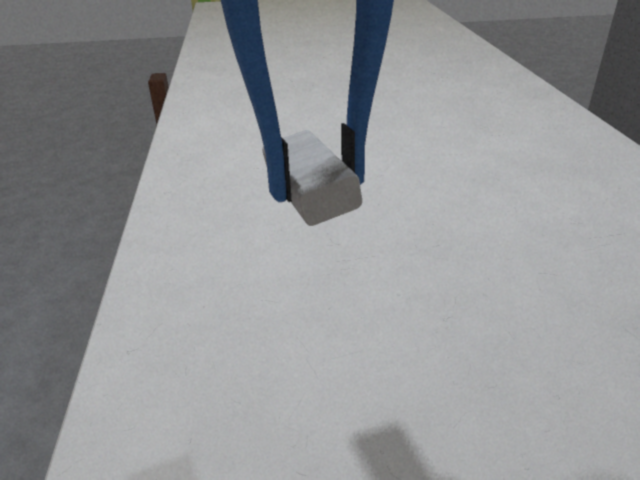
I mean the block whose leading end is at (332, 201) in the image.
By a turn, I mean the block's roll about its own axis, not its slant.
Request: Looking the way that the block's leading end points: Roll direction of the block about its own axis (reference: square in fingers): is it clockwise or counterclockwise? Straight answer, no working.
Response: Clockwise
